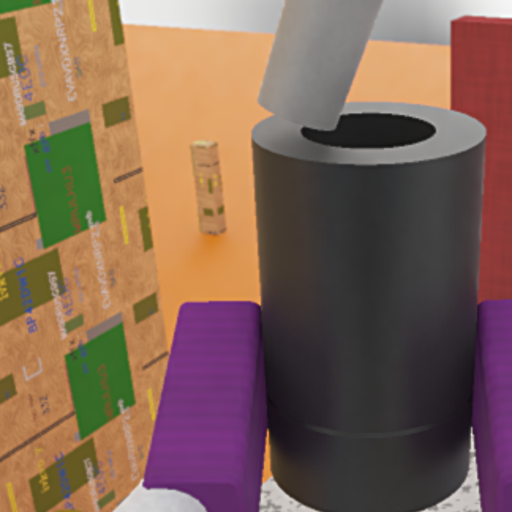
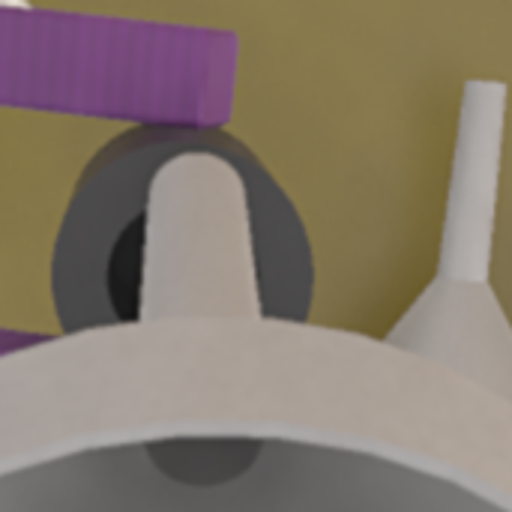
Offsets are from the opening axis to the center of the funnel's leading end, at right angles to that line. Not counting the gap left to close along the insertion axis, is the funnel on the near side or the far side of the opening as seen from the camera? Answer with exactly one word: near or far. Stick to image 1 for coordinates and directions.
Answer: far
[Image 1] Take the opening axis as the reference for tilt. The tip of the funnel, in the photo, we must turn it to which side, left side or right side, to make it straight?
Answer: right
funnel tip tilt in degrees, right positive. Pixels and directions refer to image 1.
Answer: -20.2
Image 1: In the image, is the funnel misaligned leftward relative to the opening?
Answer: Yes
